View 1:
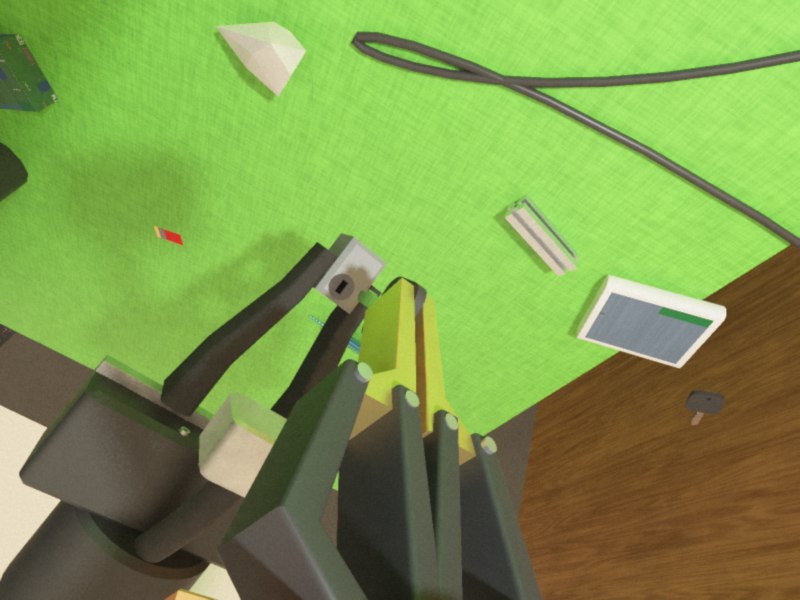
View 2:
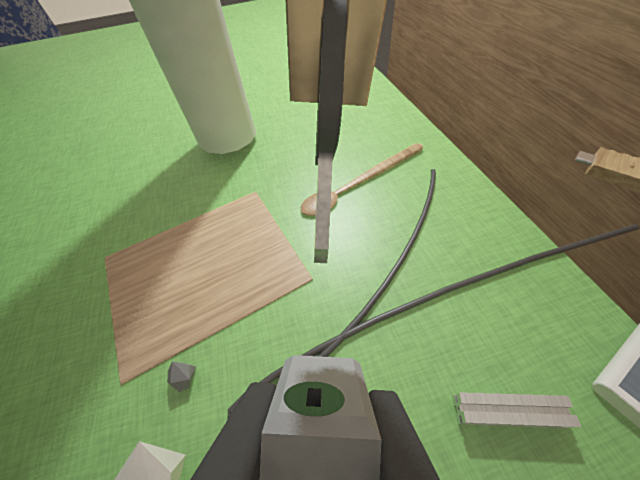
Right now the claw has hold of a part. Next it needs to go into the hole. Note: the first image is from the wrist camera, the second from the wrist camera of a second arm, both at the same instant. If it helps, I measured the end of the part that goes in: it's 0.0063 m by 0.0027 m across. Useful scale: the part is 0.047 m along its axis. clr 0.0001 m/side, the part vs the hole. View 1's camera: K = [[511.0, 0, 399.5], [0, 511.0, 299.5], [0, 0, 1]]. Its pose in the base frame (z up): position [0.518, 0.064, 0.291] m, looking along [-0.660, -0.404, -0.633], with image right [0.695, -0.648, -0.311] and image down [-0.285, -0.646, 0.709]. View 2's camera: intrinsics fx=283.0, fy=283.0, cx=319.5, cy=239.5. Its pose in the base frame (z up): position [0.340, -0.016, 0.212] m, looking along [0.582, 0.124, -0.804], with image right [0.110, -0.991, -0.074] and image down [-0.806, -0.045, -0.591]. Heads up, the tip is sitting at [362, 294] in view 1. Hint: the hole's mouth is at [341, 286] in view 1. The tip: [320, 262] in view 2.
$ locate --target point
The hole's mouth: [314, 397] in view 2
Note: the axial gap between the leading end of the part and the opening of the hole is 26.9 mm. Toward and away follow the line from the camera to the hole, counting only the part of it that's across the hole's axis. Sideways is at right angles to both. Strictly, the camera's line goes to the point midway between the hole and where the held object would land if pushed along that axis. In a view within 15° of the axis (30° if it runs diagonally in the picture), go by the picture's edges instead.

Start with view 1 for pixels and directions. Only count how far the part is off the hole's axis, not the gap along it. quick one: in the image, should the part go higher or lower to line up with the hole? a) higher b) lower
b
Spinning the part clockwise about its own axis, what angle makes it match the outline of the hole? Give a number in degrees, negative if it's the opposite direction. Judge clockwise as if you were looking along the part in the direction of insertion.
3
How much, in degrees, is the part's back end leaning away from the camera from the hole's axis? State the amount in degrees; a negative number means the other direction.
0
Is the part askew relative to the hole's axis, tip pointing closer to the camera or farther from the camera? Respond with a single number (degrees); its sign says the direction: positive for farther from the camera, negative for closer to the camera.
0
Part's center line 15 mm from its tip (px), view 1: [374, 301]
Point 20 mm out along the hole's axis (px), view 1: [354, 294]
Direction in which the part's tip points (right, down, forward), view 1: [-0.37, -0.19, 0.91]
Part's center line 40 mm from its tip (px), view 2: [328, 68]
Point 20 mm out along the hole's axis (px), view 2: [318, 298]
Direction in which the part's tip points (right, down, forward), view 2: [-0.04, 1.00, 0.01]
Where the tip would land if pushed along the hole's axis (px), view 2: [314, 392]
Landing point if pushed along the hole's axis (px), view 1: [344, 283]
